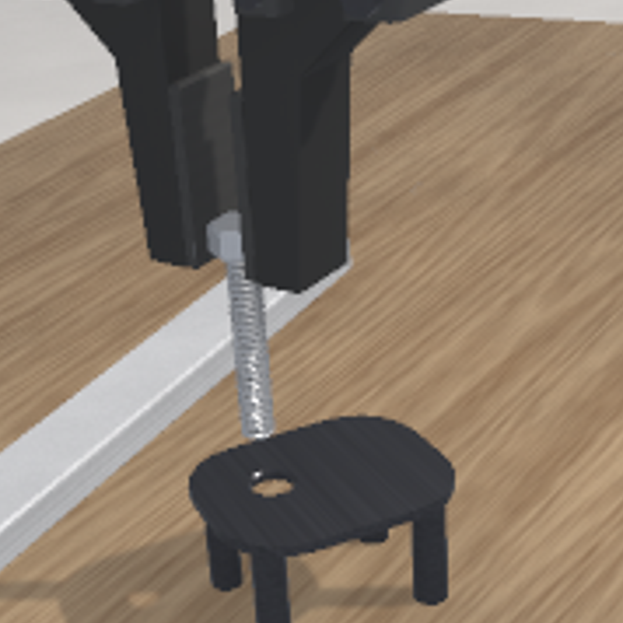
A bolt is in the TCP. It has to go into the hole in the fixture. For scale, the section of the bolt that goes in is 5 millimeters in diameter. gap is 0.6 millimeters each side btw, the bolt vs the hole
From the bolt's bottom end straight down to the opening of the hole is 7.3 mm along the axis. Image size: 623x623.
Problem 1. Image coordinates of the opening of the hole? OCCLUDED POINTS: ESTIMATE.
[272, 481]
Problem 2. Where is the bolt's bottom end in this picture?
[258, 431]
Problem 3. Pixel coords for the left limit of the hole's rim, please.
[250, 483]
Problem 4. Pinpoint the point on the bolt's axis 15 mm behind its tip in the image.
[249, 338]
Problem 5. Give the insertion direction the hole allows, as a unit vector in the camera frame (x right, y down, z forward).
[0.13, 0.85, 0.50]
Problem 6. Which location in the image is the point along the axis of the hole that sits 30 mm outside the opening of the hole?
[256, 293]
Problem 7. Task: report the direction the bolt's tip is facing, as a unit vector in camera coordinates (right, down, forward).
[0.13, 0.85, 0.50]
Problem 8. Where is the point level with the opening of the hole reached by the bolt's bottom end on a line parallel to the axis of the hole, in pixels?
[261, 474]
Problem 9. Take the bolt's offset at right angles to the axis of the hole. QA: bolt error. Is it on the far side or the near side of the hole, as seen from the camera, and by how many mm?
Far side, 2.2 mm
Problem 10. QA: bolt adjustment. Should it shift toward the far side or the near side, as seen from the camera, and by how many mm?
Near side, 2.2 mm
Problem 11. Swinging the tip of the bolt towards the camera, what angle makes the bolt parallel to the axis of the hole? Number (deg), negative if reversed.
0.0
